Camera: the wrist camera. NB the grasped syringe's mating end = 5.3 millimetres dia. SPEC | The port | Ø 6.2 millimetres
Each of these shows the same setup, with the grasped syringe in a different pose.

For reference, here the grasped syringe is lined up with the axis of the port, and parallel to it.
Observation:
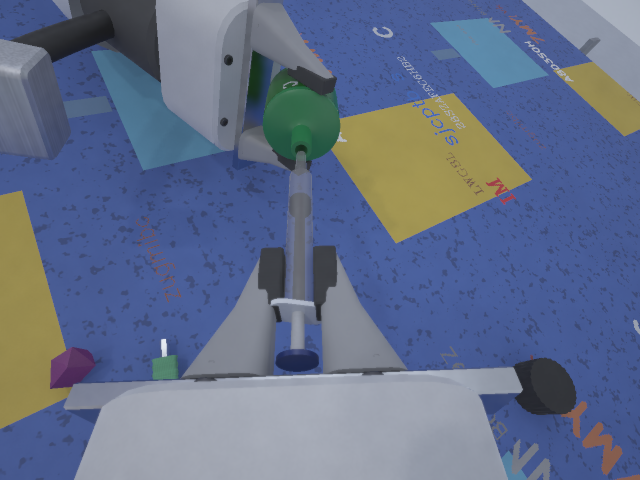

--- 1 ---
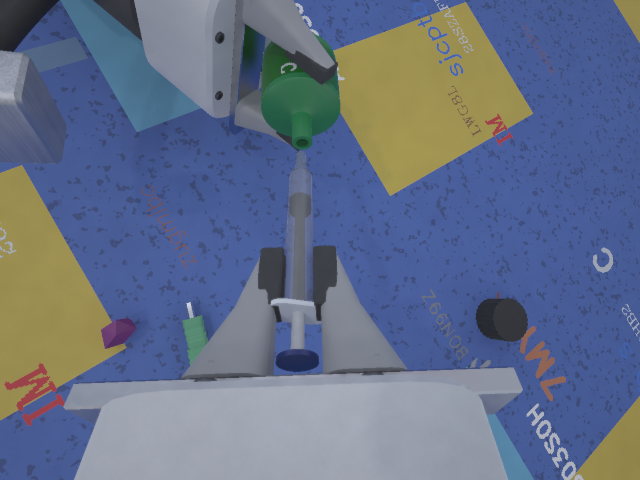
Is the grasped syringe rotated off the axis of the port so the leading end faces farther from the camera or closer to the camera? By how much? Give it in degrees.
Farther, 19.1 degrees

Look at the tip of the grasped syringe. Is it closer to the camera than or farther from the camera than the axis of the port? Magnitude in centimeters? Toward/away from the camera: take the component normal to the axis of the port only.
Closer, 0.17 cm

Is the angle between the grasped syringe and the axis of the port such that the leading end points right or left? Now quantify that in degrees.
Right, 1.7 degrees

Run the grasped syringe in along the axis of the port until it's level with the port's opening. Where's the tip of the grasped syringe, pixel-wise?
(300, 140)

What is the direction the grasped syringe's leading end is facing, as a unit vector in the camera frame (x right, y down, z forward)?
[-0.03, -0.74, 0.68]

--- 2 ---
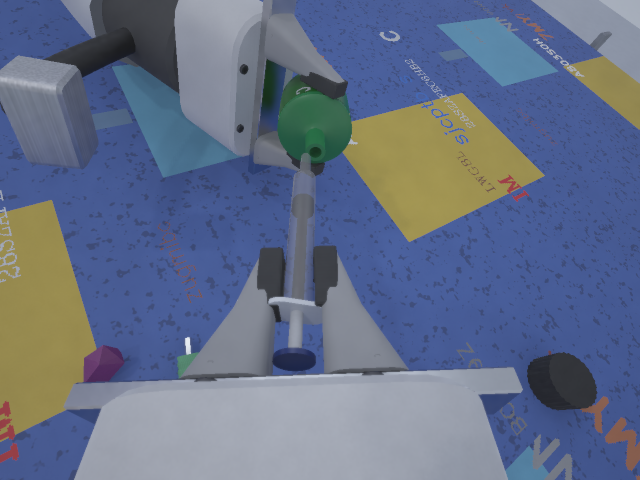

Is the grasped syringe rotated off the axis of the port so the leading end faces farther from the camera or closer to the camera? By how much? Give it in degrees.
Farther, 0.1 degrees

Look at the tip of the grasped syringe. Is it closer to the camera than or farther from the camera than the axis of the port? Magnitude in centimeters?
Closer, 0.29 cm

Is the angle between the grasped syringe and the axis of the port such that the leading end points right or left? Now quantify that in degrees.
Right, 1.4 degrees

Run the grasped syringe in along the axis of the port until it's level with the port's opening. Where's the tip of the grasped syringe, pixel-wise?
(306, 147)

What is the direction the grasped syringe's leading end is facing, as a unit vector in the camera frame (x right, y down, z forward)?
[0.00, -0.72, 0.69]

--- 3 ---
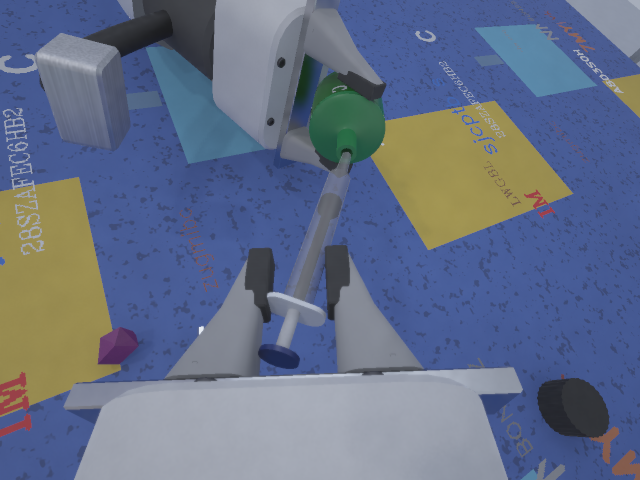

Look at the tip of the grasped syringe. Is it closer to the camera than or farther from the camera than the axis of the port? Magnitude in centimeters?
Closer, 0.36 cm

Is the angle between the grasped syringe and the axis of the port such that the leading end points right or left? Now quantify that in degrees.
Right, 10.2 degrees

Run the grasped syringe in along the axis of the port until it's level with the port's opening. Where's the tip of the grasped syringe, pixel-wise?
(346, 147)

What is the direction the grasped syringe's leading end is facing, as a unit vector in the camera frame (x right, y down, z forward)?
[0.24, -0.72, 0.65]

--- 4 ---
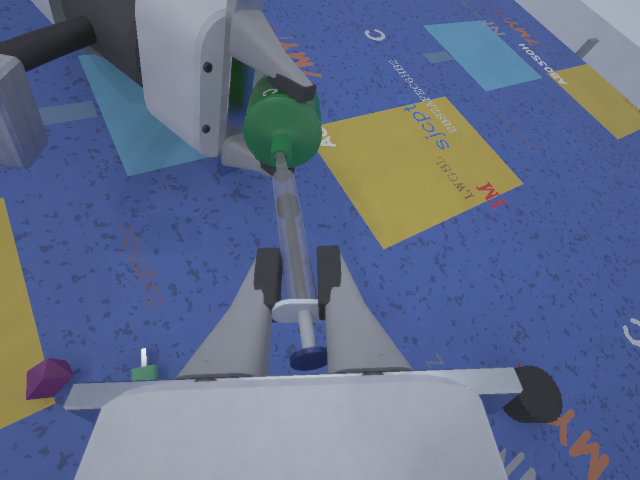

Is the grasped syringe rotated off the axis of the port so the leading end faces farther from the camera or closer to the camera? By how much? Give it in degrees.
Farther, 1.4 degrees

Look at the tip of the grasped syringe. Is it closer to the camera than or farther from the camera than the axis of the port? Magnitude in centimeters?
Closer, 0.17 cm

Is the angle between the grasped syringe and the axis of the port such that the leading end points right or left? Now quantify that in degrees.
Left, 7.8 degrees

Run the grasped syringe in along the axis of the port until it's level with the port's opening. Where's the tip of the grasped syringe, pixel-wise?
(280, 155)

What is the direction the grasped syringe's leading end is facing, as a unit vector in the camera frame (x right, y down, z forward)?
[-0.17, -0.72, 0.67]

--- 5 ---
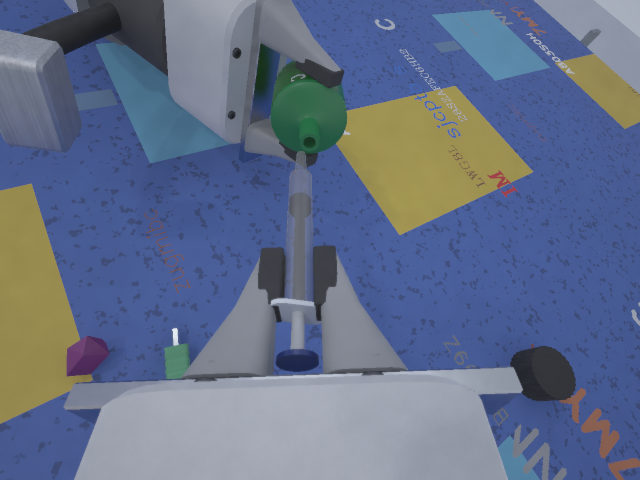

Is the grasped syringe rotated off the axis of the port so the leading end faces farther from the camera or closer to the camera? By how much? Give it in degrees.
Farther, 1.0 degrees

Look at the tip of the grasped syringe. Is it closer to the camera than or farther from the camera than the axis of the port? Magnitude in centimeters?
Farther, 0.10 cm

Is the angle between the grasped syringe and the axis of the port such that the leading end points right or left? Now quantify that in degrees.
Right, 0.3 degrees

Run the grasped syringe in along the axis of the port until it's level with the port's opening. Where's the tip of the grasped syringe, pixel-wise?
(301, 144)

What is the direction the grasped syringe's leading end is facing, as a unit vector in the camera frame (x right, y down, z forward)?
[-0.03, -0.74, 0.68]

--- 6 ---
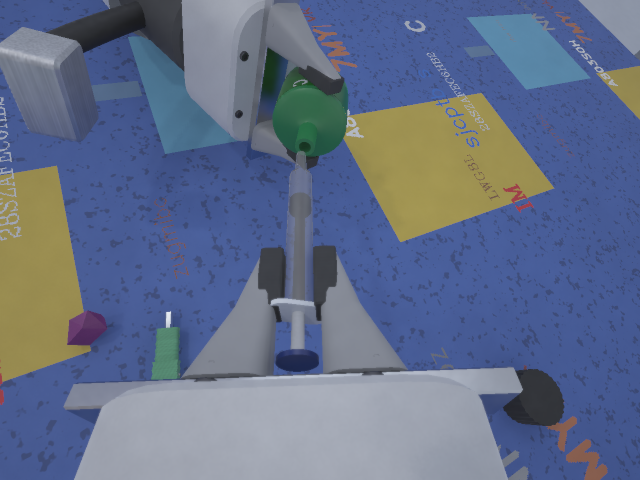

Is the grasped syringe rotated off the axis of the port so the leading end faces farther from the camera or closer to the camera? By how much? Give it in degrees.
Farther, 3.3 degrees

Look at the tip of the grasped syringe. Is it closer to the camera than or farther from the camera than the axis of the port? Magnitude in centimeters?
Closer, 0.35 cm

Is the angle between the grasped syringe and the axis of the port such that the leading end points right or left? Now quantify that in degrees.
Left, 6.0 degrees

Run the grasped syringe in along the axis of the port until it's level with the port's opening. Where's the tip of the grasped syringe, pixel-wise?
(304, 140)

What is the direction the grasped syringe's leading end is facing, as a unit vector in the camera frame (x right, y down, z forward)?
[-0.03, -0.74, 0.68]

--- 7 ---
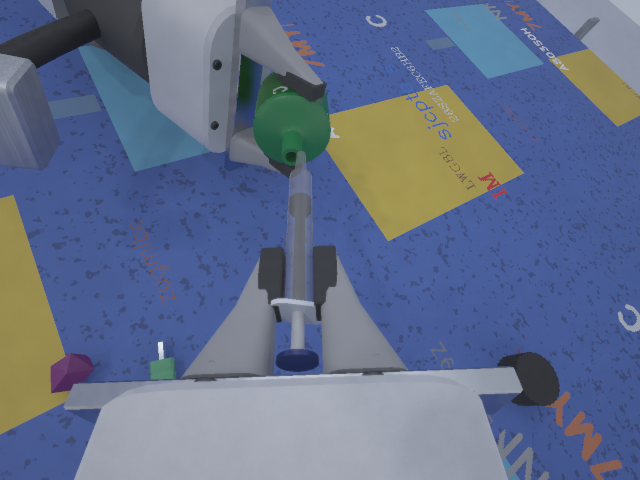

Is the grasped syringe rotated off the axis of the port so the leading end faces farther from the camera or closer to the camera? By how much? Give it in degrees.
Farther, 2.5 degrees

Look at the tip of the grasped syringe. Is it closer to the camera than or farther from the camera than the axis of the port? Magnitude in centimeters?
Closer, 0.32 cm

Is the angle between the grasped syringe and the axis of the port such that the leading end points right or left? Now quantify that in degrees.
Right, 0.9 degrees

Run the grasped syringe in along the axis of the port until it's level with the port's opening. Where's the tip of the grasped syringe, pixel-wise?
(301, 151)

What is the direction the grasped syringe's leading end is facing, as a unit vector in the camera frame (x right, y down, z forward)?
[-0.03, -0.74, 0.68]
